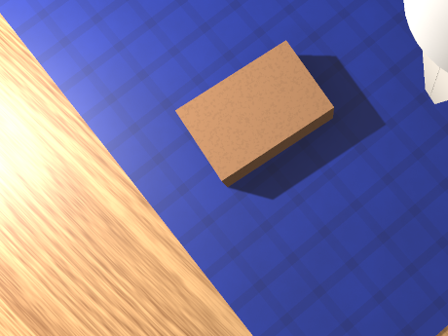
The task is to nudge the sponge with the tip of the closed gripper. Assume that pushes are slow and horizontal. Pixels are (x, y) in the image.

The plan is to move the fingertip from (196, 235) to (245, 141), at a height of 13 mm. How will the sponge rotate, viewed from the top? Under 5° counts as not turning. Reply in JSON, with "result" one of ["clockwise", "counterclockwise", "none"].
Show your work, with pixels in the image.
In the image, it goes mostly up.
The center of mass is at (256, 114).
The push's line passes through the center of mass.
Pushing up, through the center of mass, slides it with almost no turn.
Answer: {"result": "none"}
